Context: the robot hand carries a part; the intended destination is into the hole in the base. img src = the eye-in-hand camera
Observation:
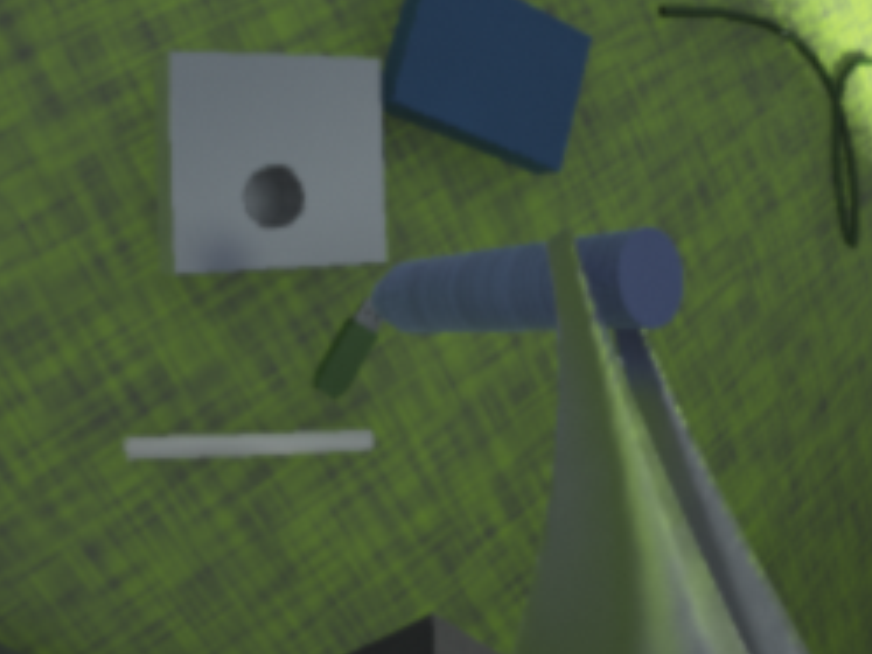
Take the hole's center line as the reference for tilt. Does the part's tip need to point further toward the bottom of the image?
No
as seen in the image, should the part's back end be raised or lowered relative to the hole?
it should be lowered.
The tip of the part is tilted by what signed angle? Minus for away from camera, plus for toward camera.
+7°
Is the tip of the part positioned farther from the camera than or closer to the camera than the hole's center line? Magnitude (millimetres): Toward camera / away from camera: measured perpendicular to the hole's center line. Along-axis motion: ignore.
Farther, 7.0 mm
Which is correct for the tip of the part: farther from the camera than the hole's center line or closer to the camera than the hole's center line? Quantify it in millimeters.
Farther, 7.0 mm
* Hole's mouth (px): (276, 197)
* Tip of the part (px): (388, 299)
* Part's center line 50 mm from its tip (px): (497, 290)
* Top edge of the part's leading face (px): (387, 278)
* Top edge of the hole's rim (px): (276, 166)
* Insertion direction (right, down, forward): [-0.46, -0.05, 0.89]
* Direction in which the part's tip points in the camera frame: [-0.56, 0.06, 0.83]
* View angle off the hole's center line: 18 degrees
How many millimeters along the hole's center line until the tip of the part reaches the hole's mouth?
Can't tell exactly from this far: roughly 67 to 101 mm. A closer look would help.
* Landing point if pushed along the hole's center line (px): (293, 284)
